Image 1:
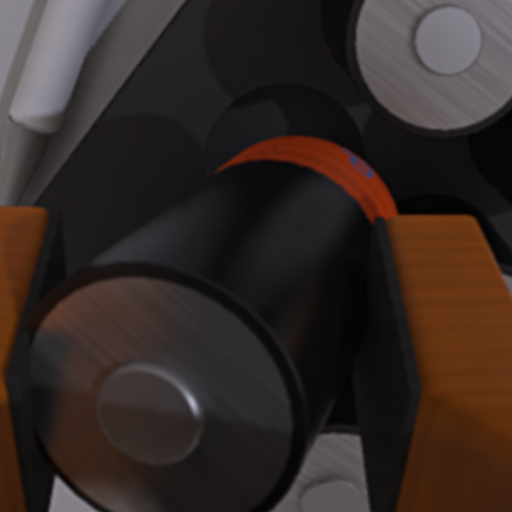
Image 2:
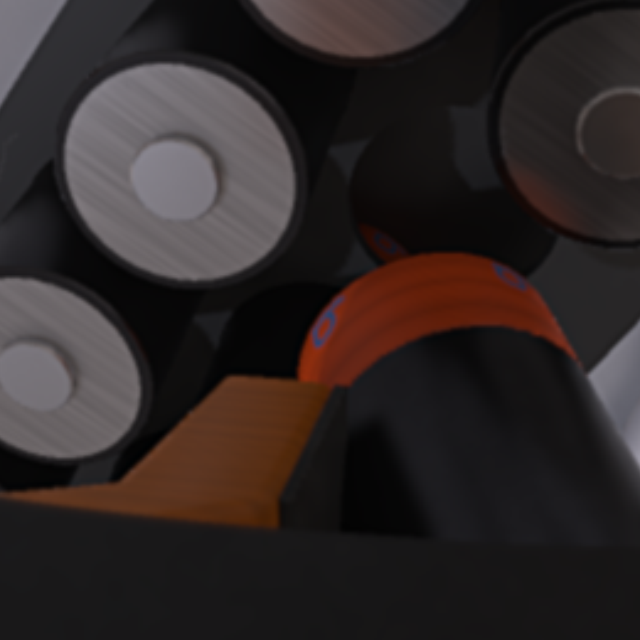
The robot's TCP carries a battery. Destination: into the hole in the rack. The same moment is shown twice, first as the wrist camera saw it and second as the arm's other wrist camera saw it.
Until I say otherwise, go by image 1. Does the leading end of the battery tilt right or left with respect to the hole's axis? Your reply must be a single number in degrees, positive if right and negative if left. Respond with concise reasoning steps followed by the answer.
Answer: Leading end at [300, 235]
50 mm back along its center line: [152, 411]
If it were straight, that would be at [344, 436]
The difference has a component of 183.6 px left
At about 12.38 px/mm, that's 183.6 / 12.38 = 14.8 mm
Its back end leans asin(14.8 / 50) = 17° that way, so its leading end points right
=> 17
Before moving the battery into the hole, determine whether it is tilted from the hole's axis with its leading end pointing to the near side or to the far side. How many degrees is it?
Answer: far side, 5°
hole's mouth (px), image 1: [284, 163]
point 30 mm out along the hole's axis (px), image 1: [297, 222]
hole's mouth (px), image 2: [455, 206]
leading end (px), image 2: [429, 365]
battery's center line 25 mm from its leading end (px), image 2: [496, 526]
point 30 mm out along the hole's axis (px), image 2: [433, 338]
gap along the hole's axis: 35.1 mm
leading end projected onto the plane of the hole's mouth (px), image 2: [455, 205]
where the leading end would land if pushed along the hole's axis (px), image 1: [284, 164]
